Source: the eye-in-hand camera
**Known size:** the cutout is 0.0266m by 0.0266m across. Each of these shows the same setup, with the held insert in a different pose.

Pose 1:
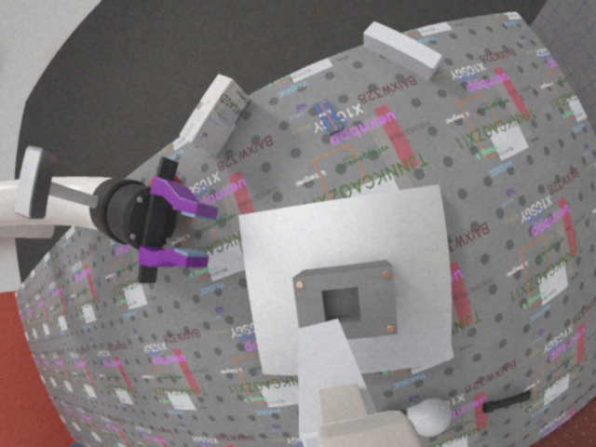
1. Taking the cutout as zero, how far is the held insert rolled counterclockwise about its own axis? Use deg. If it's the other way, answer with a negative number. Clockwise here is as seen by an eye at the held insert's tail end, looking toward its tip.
+6.3
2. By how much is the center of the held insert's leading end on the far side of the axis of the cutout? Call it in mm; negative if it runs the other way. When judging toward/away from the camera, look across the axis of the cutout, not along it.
+13
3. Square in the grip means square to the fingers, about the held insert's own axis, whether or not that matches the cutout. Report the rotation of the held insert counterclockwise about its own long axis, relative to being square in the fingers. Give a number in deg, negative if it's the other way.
+6.3
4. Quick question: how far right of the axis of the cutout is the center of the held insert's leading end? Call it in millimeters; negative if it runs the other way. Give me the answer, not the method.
-5
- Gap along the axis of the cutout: 39 mm

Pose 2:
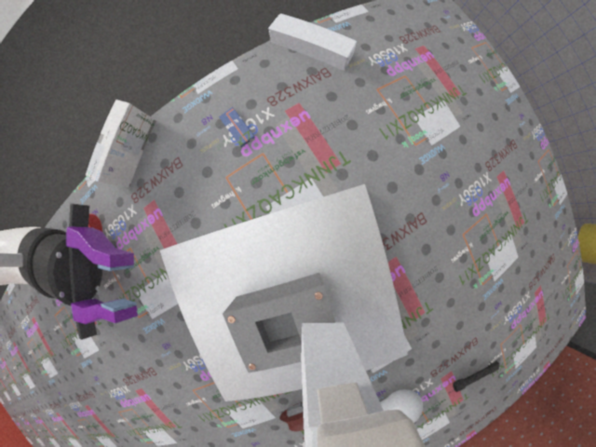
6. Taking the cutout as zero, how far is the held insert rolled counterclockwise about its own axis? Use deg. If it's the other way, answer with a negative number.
-18.4
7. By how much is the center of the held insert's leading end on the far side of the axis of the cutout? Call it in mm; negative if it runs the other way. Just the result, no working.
-8
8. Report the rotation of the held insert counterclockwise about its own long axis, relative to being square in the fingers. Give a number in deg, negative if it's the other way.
-8.6
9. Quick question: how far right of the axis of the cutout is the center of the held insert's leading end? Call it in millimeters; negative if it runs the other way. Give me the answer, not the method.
+28
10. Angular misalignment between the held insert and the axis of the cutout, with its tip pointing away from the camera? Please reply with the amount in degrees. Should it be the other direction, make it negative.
+0.4
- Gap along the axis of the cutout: 24 mm

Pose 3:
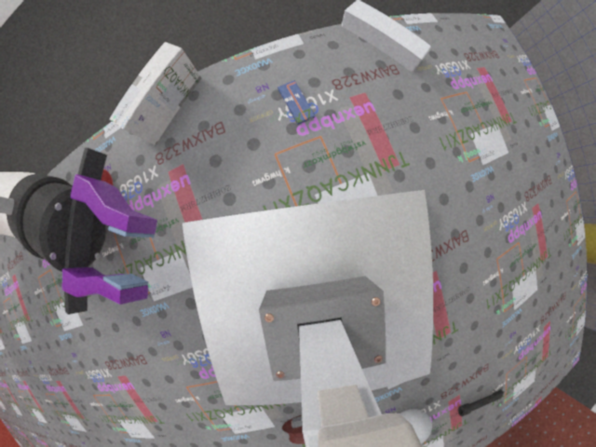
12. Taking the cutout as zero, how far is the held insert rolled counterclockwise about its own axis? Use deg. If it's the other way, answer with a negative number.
0.0
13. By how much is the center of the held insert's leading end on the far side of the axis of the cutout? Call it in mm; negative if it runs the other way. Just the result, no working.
0
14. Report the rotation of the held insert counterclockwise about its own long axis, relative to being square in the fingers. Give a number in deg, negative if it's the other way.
0.0
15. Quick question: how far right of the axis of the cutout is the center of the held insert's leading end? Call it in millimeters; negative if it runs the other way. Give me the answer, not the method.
0
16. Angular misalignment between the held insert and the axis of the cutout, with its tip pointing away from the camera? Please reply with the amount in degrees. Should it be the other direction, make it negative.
0.0
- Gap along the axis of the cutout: 0 mm
